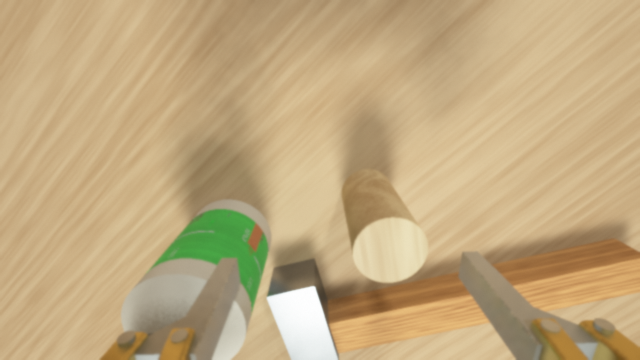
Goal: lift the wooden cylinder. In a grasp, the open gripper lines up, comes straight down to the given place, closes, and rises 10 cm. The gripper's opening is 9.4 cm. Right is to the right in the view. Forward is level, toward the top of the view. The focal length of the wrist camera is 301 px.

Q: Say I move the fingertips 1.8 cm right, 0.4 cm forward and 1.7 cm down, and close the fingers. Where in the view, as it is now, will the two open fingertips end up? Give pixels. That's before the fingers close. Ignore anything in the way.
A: (285, 240) and (484, 235)

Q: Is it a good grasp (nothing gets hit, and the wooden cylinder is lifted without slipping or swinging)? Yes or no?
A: Yes
